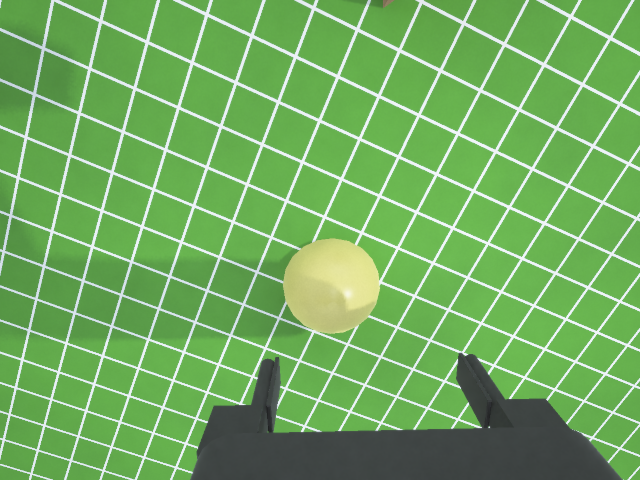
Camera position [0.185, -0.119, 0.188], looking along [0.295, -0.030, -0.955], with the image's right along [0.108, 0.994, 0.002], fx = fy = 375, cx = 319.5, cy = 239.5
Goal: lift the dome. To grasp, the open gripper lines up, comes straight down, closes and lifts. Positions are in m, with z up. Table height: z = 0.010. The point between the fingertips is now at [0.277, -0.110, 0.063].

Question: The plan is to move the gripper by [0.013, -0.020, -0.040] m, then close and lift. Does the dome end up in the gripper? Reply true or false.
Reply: false

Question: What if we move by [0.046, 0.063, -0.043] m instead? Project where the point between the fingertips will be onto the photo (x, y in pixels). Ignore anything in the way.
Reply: [483, 379]

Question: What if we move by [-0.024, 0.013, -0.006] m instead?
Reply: [396, 302]

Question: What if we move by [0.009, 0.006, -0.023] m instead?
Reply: [375, 352]

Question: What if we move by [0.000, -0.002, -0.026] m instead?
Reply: [357, 332]
